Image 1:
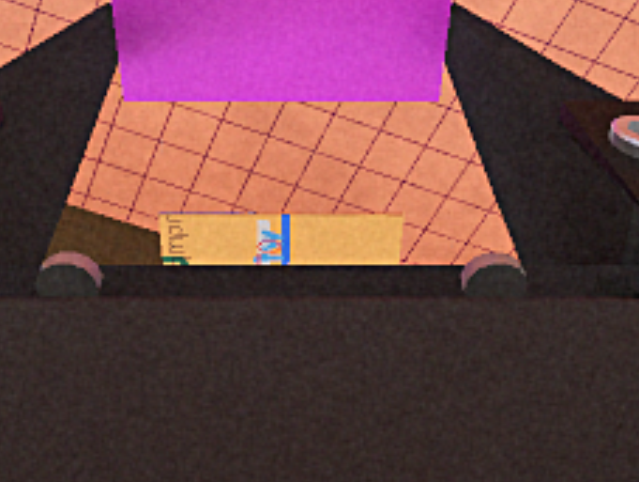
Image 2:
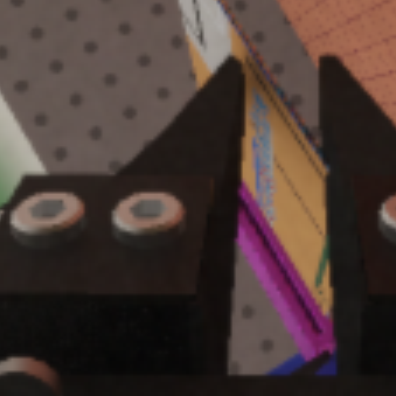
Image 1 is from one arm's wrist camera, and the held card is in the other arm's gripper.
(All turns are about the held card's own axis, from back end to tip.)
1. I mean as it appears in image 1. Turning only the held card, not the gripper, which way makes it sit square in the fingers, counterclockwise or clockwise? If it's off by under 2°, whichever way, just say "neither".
counterclockwise
